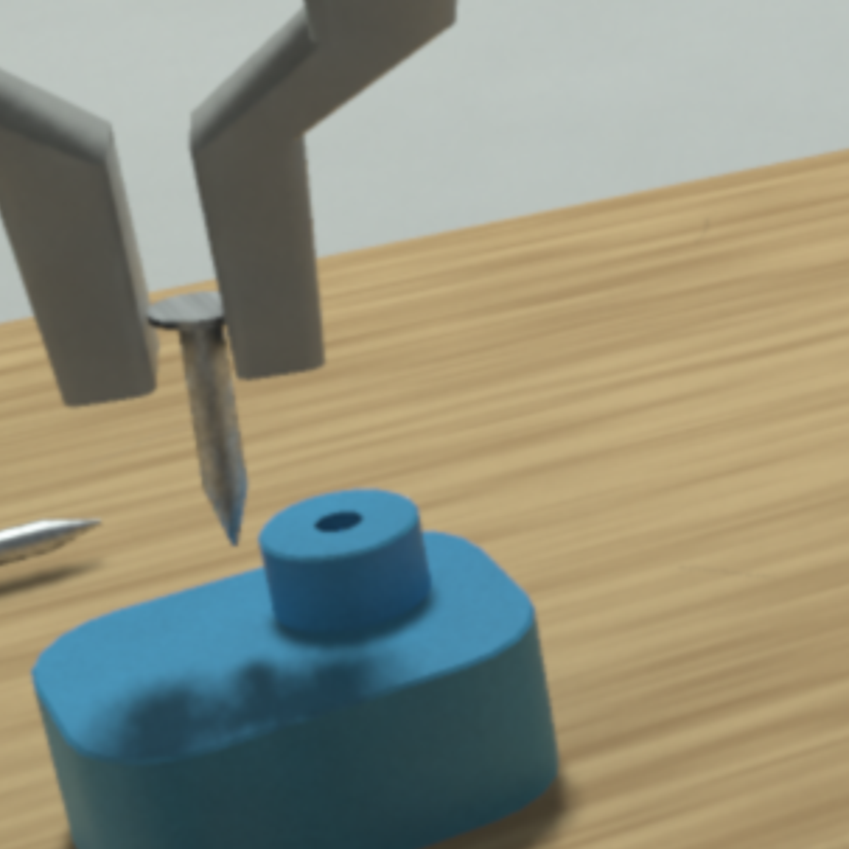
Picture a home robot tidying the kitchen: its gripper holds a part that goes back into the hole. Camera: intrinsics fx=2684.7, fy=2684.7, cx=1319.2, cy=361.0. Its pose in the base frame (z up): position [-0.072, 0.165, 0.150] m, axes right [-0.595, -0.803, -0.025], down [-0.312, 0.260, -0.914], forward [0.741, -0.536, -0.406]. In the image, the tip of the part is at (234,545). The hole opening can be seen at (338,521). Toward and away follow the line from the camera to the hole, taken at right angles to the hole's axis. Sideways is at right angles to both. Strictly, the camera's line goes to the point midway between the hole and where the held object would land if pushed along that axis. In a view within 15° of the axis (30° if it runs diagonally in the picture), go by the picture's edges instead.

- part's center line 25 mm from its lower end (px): (199,319)
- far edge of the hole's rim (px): (336,512)
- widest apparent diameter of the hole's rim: 49 px
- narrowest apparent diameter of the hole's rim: 19 px
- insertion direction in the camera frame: [0.03, 0.91, 0.41]
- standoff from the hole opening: 2.1 mm
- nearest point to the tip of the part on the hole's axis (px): (335,504)
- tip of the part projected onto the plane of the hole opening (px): (238,563)
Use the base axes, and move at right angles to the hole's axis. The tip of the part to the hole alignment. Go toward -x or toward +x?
+x
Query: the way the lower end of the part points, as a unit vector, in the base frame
[-0.04, 0.06, -1.00]
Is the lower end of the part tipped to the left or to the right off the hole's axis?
left
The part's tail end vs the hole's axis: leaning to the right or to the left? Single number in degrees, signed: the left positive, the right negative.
-3
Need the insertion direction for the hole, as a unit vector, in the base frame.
[0.00, 0.00, -1.00]
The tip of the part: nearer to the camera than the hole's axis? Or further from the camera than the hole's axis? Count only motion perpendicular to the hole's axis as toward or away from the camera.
nearer
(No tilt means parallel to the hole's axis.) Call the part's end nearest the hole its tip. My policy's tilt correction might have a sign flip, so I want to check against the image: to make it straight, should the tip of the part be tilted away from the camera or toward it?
The tip should be tilted away from the camera.
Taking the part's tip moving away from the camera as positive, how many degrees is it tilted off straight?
-3°
